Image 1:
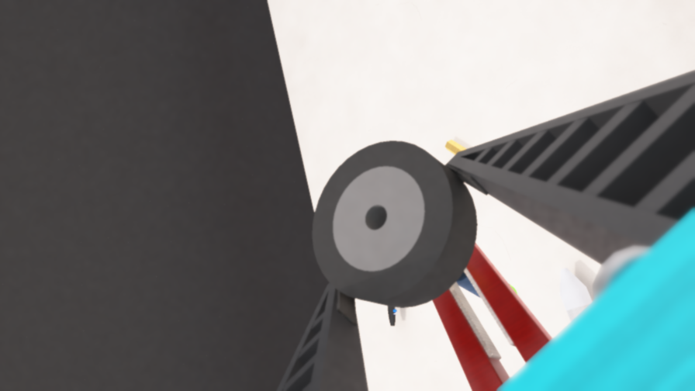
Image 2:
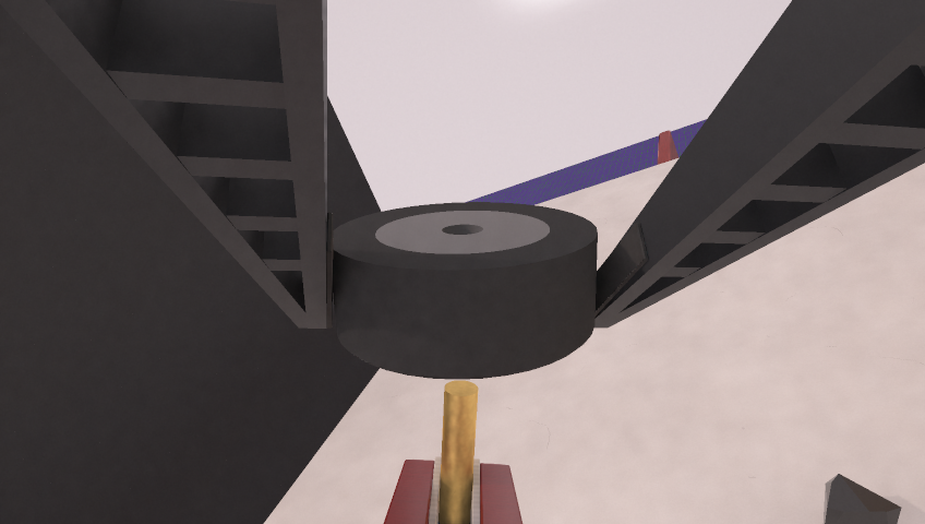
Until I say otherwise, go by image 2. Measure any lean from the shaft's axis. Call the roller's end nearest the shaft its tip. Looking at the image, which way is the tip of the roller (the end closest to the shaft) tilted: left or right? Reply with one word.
right
